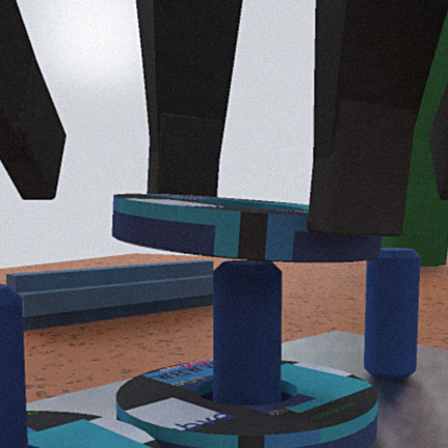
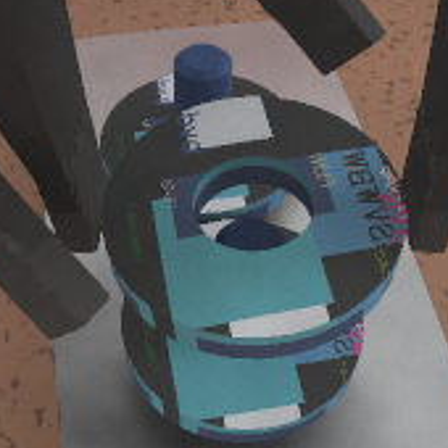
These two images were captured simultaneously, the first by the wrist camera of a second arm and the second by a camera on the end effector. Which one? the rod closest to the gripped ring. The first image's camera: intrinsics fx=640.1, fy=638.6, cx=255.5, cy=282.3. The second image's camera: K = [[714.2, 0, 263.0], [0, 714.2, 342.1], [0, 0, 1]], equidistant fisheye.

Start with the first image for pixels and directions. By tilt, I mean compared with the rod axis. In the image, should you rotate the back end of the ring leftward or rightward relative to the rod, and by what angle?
Leftward, 4°
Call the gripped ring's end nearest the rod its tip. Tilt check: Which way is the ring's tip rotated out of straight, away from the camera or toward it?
The tip is rotated 3° away from the camera.
